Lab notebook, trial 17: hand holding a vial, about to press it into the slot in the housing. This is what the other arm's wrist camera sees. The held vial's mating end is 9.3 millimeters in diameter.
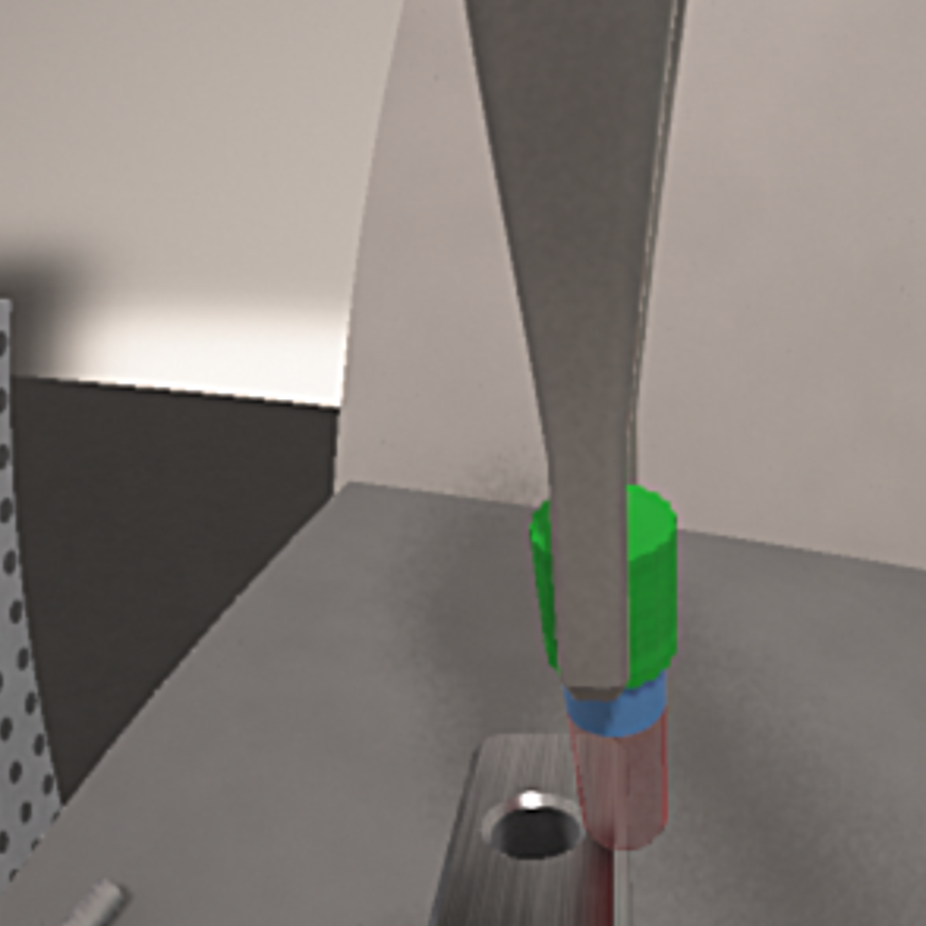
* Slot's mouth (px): [534, 825]
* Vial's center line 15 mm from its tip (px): [617, 727]
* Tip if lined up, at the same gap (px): [533, 816]
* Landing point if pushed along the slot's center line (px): [625, 828]
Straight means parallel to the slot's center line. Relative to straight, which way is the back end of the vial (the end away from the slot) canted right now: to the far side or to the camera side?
Camera side
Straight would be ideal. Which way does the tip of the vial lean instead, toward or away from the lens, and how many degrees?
Away from the lens, 16°
